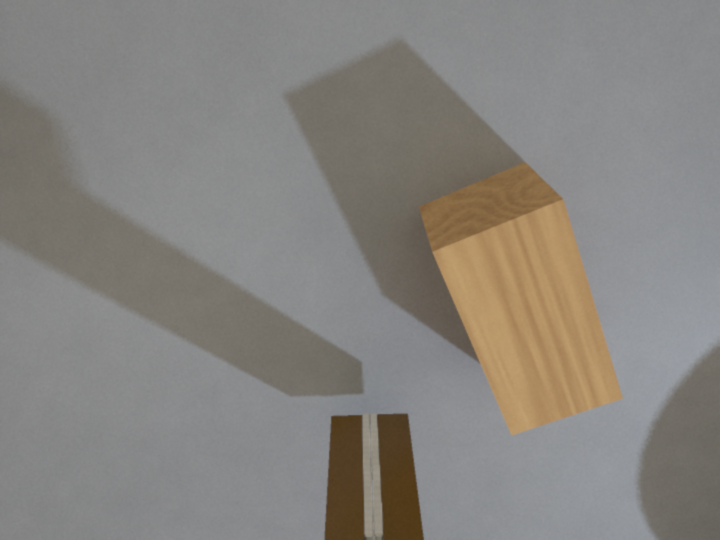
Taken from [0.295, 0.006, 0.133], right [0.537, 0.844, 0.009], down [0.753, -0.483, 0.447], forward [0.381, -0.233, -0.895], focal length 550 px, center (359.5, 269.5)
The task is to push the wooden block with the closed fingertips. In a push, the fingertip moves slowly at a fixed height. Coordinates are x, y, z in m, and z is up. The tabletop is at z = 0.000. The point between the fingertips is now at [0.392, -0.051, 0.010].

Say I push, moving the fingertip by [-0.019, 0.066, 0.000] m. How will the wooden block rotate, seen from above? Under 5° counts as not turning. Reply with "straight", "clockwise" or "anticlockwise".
anticlockwise
